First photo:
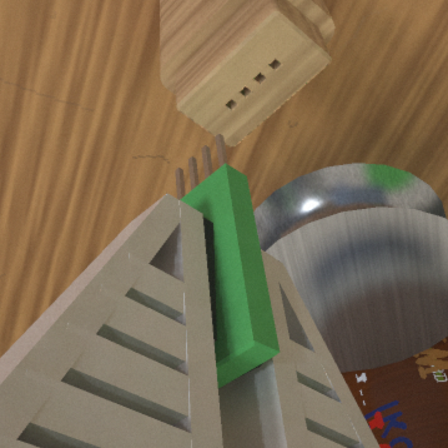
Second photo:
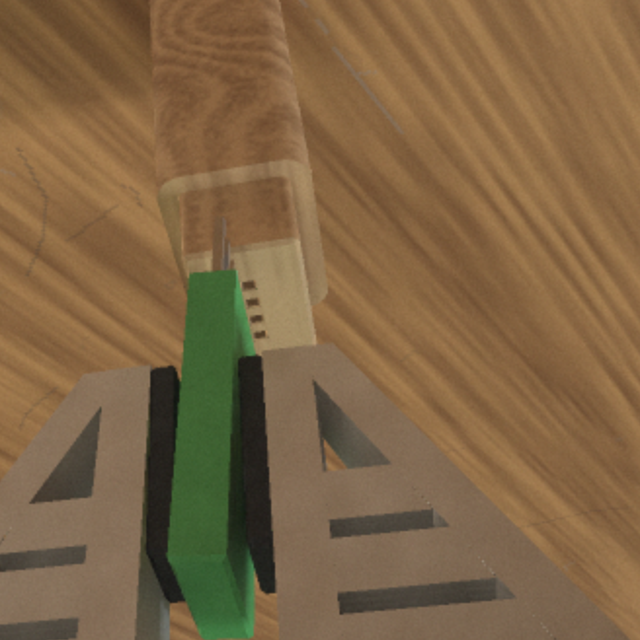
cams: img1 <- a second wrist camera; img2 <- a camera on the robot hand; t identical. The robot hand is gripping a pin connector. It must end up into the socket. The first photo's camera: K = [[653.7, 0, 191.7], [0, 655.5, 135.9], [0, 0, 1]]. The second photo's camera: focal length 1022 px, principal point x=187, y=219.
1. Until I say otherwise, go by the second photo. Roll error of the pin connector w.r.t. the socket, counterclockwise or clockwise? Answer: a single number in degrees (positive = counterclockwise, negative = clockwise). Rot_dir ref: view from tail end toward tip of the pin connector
0

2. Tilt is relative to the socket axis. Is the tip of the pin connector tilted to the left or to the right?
The tip is tilted to the right.

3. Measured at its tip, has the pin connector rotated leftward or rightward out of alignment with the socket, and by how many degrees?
Rightward, 6°

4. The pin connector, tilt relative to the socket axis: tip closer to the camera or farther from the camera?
farther

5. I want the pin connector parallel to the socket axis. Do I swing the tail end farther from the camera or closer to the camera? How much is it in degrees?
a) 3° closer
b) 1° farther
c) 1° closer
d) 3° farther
d

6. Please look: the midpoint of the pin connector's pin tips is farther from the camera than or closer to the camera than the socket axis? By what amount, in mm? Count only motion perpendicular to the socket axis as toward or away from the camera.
closer, 11.0 mm

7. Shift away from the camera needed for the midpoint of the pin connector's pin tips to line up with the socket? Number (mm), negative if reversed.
11.0
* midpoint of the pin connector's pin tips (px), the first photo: x=198, y=153
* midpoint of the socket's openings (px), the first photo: x=252, y=85
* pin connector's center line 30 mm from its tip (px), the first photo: x=224, y=374
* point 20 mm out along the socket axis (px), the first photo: x=276, y=194
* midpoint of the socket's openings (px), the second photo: x=254, y=311
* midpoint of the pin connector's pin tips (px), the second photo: x=227, y=252
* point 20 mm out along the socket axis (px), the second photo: x=278, y=513
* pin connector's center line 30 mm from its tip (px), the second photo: x=212, y=602
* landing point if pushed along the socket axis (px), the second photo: x=225, y=234
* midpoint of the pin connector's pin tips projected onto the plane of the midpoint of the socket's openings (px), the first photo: x=198, y=144
